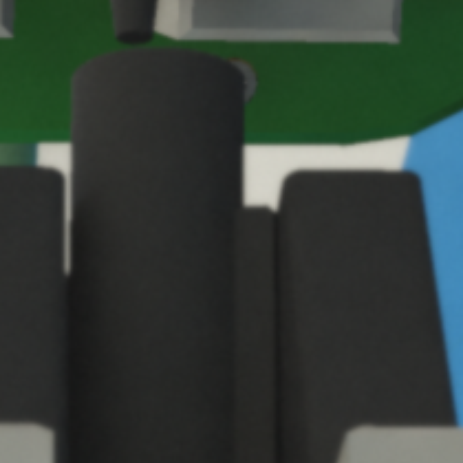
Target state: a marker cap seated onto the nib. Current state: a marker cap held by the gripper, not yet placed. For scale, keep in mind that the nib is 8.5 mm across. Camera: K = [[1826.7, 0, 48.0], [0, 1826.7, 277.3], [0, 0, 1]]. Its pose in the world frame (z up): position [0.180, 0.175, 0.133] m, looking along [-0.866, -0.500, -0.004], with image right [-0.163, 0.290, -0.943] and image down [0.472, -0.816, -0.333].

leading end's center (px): [158, 76]
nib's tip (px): [134, 38]
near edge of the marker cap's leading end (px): [159, 45]
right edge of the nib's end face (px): [153, 37]
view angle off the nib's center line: 68.8°
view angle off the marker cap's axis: 70.0°
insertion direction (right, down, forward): [0.01, -0.97, 0.24]
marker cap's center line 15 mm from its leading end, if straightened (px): [158, 294]
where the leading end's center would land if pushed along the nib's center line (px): [158, 38]
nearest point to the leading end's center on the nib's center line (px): [134, 75]

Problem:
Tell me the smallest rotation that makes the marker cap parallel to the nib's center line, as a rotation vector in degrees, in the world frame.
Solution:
[0, 0, 0]

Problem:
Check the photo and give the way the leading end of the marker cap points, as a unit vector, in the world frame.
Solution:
[-0.67, 0.68, 0.30]

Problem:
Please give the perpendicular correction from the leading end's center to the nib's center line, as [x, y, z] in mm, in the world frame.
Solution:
[0.3, -0.4, 1.6]

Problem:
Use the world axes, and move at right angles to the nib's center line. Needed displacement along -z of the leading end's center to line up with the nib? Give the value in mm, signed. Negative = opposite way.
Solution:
-1.6
